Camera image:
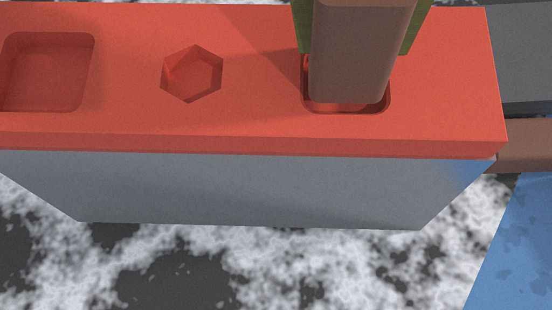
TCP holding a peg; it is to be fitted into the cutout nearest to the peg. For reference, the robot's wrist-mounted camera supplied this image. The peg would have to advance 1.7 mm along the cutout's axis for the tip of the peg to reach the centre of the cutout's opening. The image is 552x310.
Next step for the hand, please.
It's lined up and straight, so push it straight in.
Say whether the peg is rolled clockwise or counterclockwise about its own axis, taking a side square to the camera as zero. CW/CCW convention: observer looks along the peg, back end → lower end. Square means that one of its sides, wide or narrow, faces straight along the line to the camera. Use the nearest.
counterclockwise
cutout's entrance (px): (344, 75)
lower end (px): (344, 71)
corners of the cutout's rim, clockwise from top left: (303, 41), (383, 42), (388, 112), (303, 111)
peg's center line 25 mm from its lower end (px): (357, 8)
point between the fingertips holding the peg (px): (351, 48)
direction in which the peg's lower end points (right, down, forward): [0.03, 0.39, 0.92]
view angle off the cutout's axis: 33°
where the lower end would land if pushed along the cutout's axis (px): (344, 75)
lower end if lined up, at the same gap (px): (345, 72)
